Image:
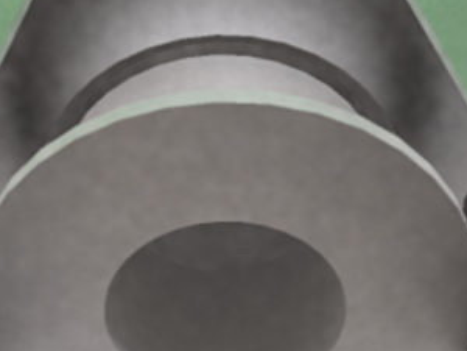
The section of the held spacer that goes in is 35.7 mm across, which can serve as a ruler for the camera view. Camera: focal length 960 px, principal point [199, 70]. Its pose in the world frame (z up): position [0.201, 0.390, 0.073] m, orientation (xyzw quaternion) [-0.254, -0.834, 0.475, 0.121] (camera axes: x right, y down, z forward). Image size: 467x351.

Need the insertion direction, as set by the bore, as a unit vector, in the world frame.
[-0.54, -0.84, 0.00]
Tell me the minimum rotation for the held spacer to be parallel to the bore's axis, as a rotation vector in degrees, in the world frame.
[0, 0, 0]
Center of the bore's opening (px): [221, 193]
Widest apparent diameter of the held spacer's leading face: 322 px
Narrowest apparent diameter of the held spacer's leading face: 253 px
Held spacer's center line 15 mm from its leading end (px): [224, 290]
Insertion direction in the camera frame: [0.00, -0.52, 0.85]
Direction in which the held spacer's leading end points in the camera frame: [0.00, -0.52, 0.85]
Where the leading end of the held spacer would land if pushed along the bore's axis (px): [220, 193]
